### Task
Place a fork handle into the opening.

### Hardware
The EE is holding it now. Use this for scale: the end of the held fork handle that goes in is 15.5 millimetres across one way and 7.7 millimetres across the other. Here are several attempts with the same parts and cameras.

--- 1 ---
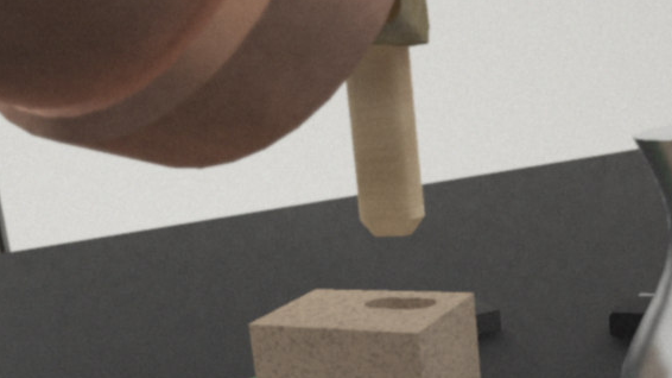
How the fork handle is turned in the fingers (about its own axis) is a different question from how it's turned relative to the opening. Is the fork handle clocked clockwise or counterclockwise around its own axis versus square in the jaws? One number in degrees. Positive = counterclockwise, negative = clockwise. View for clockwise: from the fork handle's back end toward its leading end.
0

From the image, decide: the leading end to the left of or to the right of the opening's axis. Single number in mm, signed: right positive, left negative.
0.0
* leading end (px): (393, 234)
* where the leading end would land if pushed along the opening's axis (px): (400, 303)
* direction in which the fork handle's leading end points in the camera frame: [0.14, 0.97, 0.22]

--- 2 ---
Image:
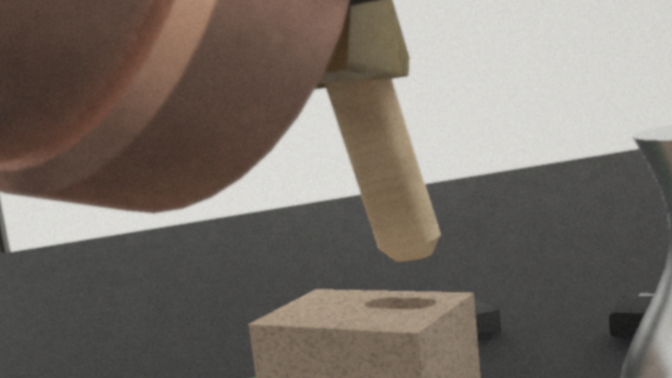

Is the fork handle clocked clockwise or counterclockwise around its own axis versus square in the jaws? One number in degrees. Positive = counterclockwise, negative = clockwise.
1

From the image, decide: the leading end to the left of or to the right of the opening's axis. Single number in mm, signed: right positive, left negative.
4.2
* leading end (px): (413, 256)
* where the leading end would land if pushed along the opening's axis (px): (418, 302)
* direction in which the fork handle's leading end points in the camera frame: [0.35, 0.90, 0.25]

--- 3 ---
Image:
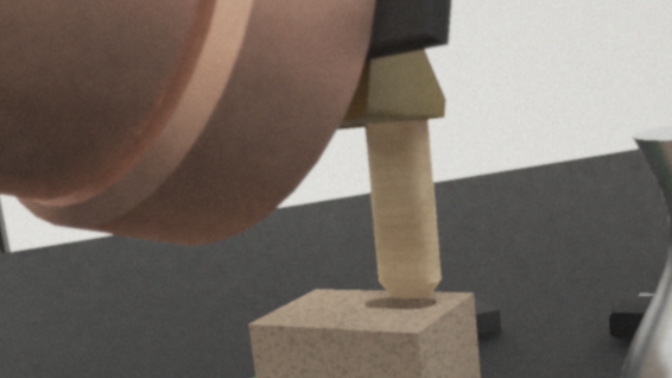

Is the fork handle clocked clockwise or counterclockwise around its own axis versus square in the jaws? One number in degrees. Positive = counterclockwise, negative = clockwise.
8

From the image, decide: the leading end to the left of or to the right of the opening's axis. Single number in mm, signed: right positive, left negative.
2.7
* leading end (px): (410, 295)
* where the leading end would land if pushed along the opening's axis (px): (411, 296)
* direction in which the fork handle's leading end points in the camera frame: [0.13, 0.97, 0.20]

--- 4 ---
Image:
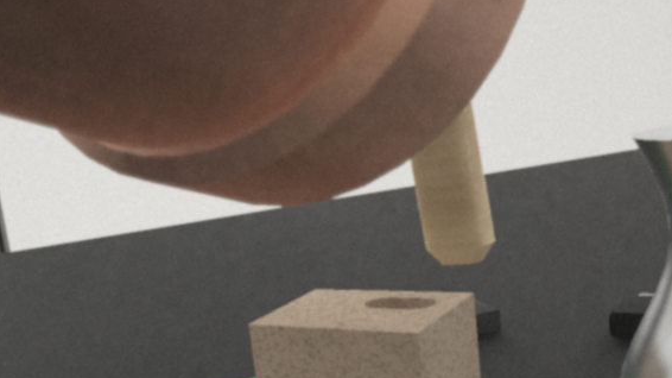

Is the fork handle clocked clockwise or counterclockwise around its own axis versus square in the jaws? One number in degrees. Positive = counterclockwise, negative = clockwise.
-2

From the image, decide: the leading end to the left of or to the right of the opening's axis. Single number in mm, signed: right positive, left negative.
15.0
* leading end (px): (462, 261)
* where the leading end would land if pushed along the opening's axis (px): (466, 303)
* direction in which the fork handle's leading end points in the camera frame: [0.23, 0.95, 0.22]

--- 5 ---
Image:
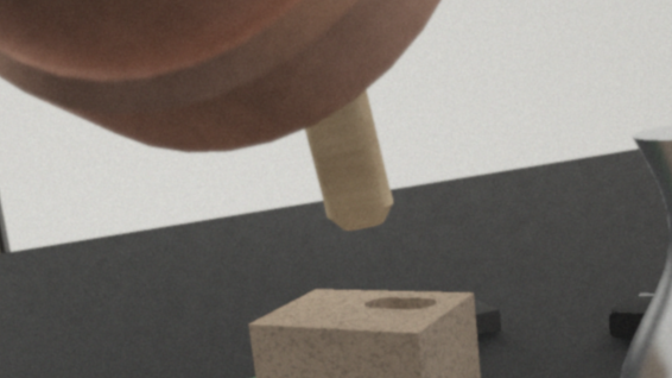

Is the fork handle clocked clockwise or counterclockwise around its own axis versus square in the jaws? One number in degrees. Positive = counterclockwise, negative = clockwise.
0

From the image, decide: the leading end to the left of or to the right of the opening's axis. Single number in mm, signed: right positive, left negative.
-6.5
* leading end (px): (364, 225)
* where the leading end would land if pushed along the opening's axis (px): (372, 309)
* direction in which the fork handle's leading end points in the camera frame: [0.29, 0.91, 0.29]

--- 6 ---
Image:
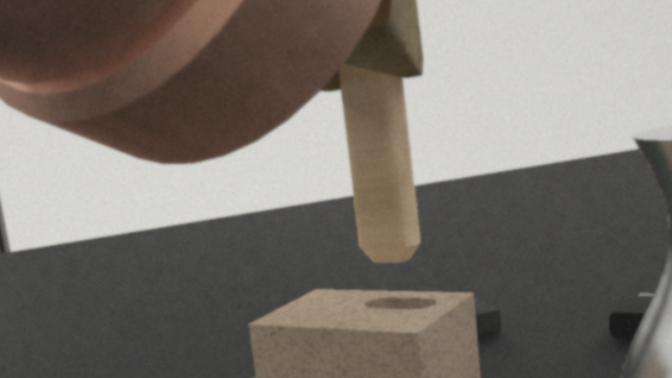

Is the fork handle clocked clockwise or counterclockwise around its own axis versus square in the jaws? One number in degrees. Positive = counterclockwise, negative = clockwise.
-5

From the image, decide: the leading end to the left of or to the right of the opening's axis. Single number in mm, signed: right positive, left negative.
-1.1
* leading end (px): (391, 260)
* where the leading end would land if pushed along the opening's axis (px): (395, 299)
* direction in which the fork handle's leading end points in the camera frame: [0.16, 0.97, 0.21]

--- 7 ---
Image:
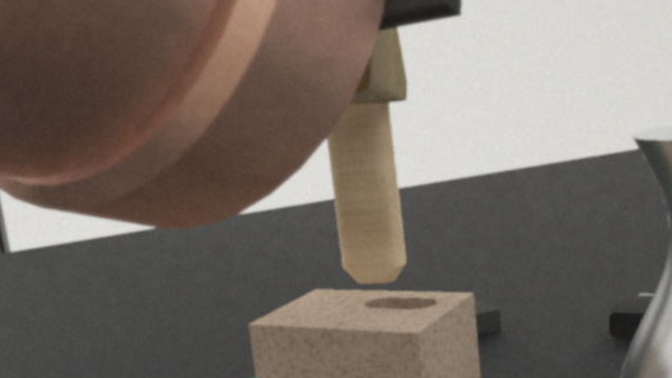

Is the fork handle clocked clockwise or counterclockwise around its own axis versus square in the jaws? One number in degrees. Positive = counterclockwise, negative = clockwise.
8

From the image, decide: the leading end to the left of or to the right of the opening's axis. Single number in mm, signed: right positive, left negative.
-5.1
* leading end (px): (376, 280)
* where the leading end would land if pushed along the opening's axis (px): (378, 301)
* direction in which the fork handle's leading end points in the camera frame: [0.16, 0.96, 0.25]

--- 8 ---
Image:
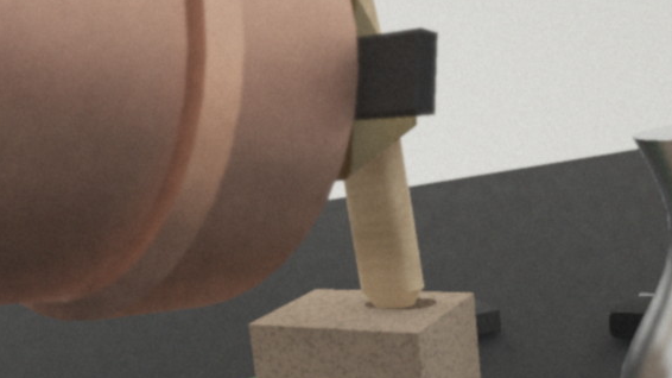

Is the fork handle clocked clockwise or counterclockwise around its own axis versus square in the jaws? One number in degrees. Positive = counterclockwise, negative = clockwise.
0

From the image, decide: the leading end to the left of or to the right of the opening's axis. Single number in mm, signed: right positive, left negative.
-1.3
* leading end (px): (395, 305)
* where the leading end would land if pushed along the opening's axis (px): (395, 307)
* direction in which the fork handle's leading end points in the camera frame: [0.19, 0.97, 0.16]
